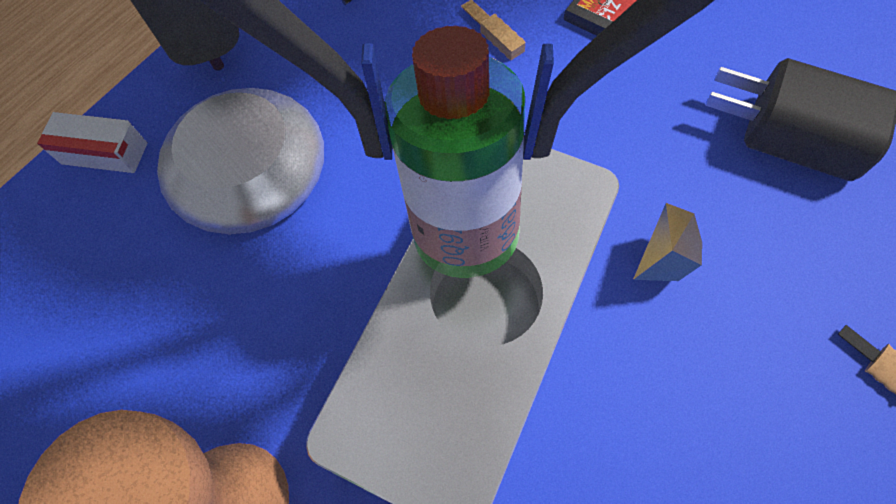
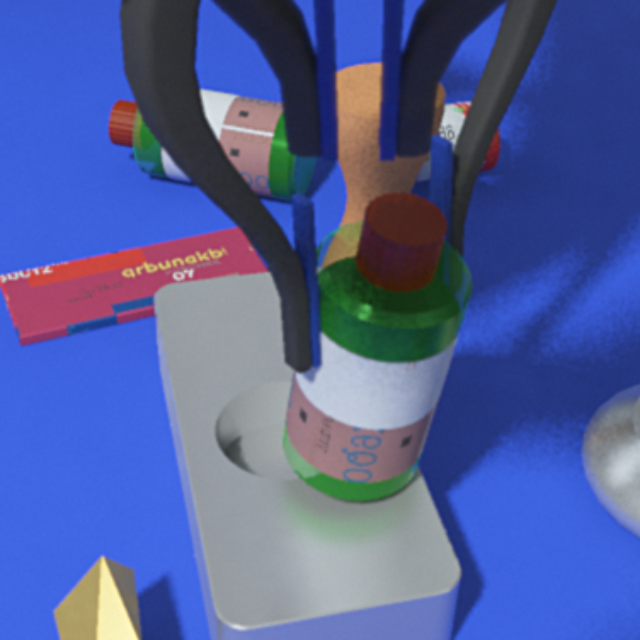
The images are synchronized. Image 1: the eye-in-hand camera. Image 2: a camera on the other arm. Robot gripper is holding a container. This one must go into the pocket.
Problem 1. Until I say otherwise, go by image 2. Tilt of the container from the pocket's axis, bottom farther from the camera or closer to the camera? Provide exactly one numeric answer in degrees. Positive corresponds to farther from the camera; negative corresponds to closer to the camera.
5
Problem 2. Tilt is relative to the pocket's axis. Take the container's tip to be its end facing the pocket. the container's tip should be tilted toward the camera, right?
yes
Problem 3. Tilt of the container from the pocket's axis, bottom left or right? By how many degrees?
Left, 7°
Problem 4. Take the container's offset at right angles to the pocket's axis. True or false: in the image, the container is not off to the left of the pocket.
True
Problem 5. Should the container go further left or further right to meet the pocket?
left
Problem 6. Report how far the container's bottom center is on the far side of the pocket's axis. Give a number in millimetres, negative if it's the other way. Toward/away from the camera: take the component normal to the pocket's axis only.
-10
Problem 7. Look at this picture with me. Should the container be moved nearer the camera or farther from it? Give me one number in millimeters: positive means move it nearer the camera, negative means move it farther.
-10 mm
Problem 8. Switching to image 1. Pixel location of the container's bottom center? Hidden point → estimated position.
(466, 235)
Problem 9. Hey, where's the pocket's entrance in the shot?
(486, 291)
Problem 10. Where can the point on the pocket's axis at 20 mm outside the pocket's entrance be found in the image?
(487, 266)
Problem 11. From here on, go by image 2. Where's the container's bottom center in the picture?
(349, 450)
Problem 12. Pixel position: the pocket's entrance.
(286, 428)
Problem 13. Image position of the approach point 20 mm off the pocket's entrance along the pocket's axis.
(286, 366)
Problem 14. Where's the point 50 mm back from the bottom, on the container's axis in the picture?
(387, 297)
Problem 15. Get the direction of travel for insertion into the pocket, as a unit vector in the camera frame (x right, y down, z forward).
[-0.05, 0.78, 0.63]
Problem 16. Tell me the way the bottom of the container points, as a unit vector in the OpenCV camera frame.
[-0.16, 0.71, 0.69]
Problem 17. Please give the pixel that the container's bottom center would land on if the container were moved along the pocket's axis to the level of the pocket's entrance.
(349, 458)
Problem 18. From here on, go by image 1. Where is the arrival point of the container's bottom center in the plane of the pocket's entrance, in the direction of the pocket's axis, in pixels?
(466, 239)
